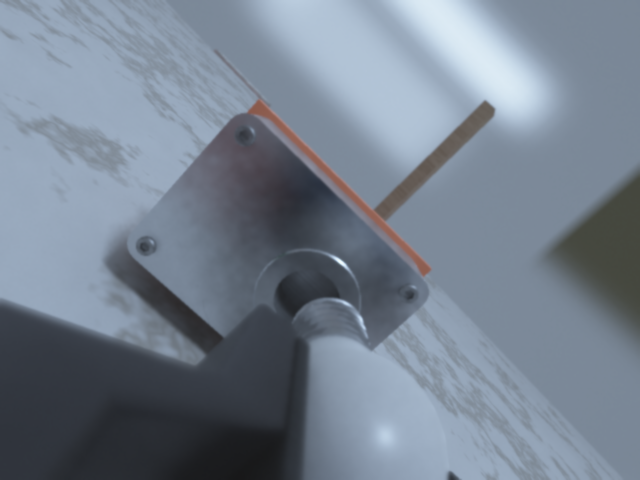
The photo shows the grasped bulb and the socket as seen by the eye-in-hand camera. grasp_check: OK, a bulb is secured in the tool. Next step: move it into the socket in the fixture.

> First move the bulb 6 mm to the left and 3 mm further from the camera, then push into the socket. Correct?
No. Tilt the bulb's back end 6 degrees to the left and 5 degrees nearer to the camera, pivoting on its leading end. Then make that move, and slide it straight in.
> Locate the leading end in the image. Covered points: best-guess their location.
(327, 329)
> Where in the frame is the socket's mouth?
(306, 301)
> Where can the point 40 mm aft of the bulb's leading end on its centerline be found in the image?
(343, 474)
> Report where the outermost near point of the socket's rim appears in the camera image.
(311, 270)
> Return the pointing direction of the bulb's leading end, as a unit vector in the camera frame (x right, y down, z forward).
[-0.04, -0.32, 0.95]
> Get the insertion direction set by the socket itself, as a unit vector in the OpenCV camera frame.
[0.05, -0.23, 0.97]
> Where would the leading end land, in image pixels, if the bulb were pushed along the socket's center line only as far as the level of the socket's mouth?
(329, 295)
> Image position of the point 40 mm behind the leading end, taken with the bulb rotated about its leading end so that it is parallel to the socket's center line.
(318, 451)
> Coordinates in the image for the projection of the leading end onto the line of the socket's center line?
(299, 337)
